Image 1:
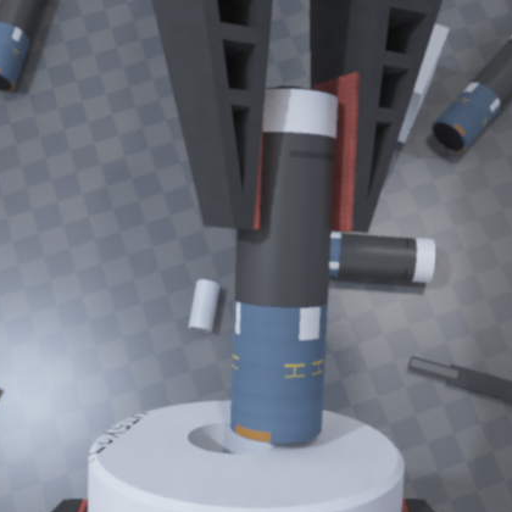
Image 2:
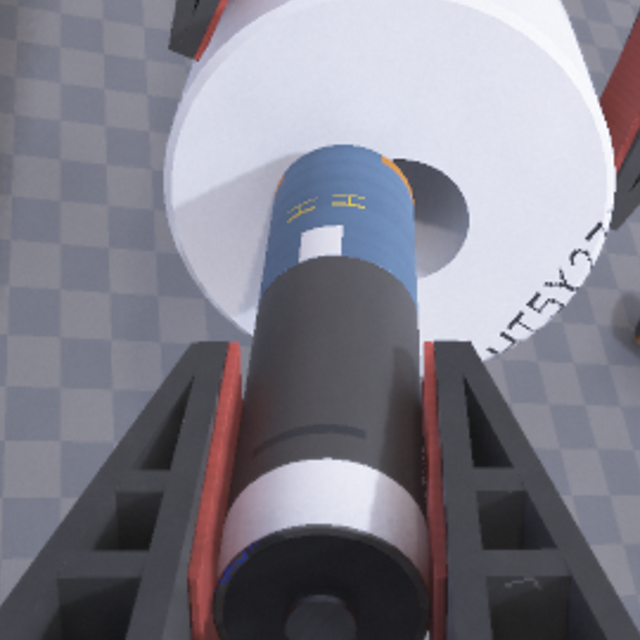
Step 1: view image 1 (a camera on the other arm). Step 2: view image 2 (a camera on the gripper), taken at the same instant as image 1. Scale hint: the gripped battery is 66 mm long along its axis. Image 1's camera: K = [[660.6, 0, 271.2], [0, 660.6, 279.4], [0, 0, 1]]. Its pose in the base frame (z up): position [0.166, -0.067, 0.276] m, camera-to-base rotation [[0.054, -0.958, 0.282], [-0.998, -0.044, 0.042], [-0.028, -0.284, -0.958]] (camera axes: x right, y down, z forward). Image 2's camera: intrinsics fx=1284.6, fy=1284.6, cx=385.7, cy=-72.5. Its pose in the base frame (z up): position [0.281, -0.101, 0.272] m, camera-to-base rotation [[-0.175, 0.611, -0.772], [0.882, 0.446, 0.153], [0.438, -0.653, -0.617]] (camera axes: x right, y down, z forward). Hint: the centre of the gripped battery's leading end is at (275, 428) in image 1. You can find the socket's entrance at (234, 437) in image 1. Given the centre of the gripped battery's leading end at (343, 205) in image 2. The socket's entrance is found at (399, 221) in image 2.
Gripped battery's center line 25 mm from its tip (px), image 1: (280, 304)
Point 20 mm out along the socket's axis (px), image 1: (237, 338)
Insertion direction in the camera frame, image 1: [-0.04, 0.99, 0.10]
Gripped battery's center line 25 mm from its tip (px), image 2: (337, 321)
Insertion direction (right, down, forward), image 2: [0.00, -0.32, 0.95]
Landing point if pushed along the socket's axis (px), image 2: (344, 197)
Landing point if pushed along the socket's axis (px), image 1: (275, 438)
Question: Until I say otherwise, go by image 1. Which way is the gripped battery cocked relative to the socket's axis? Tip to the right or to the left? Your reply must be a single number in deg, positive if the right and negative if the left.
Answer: 0
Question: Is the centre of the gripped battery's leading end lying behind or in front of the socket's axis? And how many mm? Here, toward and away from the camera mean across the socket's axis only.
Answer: 0.3 mm in front
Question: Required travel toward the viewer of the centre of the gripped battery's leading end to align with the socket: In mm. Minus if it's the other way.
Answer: -0.3
